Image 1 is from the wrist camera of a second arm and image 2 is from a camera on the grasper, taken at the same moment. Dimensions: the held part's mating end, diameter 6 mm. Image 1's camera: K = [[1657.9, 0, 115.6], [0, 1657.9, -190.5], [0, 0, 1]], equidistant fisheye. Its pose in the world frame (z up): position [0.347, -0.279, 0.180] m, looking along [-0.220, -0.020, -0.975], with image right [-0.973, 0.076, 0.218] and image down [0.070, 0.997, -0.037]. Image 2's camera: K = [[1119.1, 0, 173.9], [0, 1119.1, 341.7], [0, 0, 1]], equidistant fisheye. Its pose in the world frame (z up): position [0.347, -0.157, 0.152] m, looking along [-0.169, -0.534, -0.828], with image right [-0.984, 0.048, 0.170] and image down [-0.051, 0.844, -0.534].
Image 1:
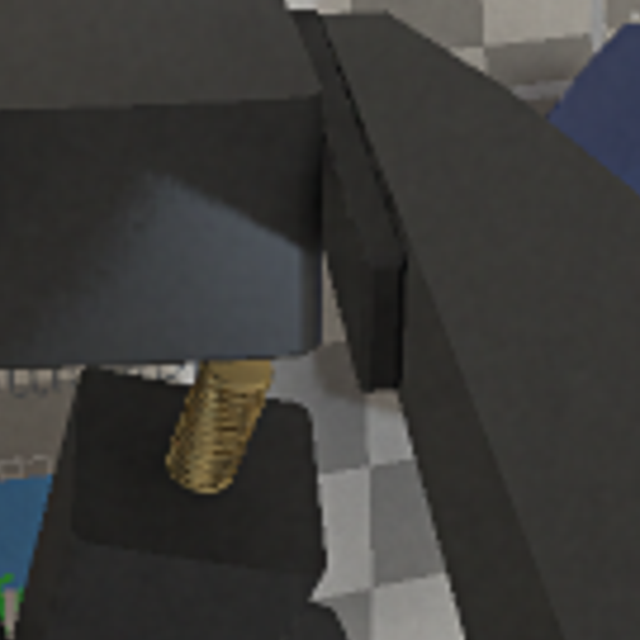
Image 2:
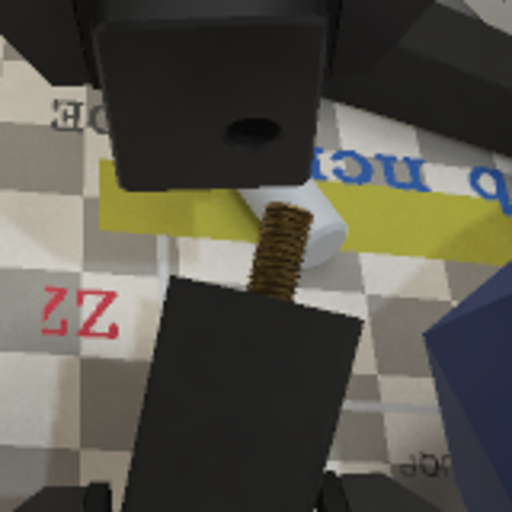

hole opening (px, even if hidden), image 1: x=189, y=237
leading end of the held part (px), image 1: x=239, y=362
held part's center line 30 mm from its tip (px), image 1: x=147, y=597
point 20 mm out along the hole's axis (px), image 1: x=195, y=456
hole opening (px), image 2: x=253, y=135
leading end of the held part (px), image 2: x=289, y=209
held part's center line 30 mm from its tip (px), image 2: x=229, y=464
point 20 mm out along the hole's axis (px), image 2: x=262, y=284
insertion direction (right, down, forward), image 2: [-0.02, -0.92, 0.38]
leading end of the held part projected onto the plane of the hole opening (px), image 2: x=283, y=130
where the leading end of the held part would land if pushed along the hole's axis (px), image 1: x=237, y=238
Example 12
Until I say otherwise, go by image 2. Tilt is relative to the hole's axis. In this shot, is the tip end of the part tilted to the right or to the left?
It's tilted to the right.
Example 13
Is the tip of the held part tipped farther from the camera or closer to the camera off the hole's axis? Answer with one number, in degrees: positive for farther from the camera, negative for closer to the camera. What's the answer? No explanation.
-14
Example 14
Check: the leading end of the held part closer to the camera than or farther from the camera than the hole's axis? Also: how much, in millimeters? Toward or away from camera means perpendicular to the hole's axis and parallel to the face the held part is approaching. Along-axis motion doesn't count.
closer, 0.5 mm
